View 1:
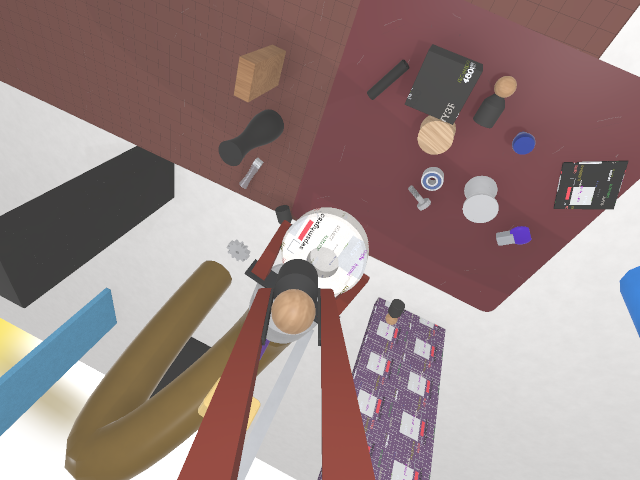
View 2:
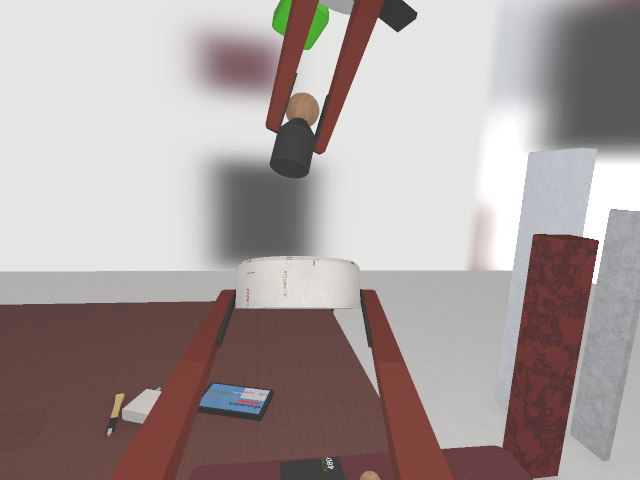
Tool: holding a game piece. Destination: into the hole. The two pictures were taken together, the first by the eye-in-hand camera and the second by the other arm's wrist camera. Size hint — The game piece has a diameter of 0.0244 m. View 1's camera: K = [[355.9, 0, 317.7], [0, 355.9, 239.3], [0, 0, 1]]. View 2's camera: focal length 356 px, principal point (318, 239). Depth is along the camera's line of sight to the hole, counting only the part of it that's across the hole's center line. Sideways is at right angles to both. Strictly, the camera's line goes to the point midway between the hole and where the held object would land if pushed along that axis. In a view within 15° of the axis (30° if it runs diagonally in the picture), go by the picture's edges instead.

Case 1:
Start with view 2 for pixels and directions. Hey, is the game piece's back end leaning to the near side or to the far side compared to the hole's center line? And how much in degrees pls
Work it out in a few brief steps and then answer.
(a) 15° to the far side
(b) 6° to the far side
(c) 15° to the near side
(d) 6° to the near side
Leading end at (289, 168)
50 mm back along its center line: (304, 101)
If it were straight, that would be at (290, 94)
The difference has a component of 4.4 px to the far side
At about 0.92 px/mm, that's 4.4 / 0.92 = 4.8 mm
Its back end leans asin(4.8 / 50) = 6° that way, so its leading end points to the near side
Final answer: b
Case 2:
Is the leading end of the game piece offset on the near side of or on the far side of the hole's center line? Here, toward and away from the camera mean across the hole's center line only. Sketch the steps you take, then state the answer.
View 2: leading end at (289, 168), hole at (303, 263)
View 1: leading end at (298, 277), hole at (322, 262)
Let g be the gap along the axis, d the offset away from view 2's camera, and s the offset to the right in view 2
s ≈ -8.8 mm
In view 2 it looks 57.4 mm out along the axis: 0.99 g - 0.13 d = 57.4
In view 1 it looks 15.1 mm out along the axis: 0.39 g - 0.92 d + 0.02 s = 15.1
Solving: g = 59.1 mm, d = 8.4 mm
Final answer: far side
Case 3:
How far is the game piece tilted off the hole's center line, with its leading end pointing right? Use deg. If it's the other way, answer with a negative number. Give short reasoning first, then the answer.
Leading end at (289, 168)
50 mm back along its center line: (304, 101)
If it were straight, that would be at (290, 94)
The difference has a component of 14.3 px right
At about 1.56 px/mm, that's 14.3 / 1.56 = 9.2 mm
Its back end leans asin(9.2 / 50) = 11° that way, so its leading end points left
Final answer: -11
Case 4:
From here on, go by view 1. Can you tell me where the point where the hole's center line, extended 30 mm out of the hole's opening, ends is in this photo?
(314, 277)
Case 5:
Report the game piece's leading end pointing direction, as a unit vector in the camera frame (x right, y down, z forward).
[0.00, -0.29, 0.96]
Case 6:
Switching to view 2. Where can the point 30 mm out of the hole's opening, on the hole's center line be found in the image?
(303, 211)
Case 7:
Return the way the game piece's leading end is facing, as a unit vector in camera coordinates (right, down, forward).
[-0.18, 0.94, -0.30]
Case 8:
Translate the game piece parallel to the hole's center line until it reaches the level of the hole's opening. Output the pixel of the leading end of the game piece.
(287, 265)
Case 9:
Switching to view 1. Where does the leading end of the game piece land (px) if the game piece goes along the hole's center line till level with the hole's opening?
(317, 247)
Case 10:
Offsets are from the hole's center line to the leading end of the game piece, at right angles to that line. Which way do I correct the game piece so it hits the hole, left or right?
right
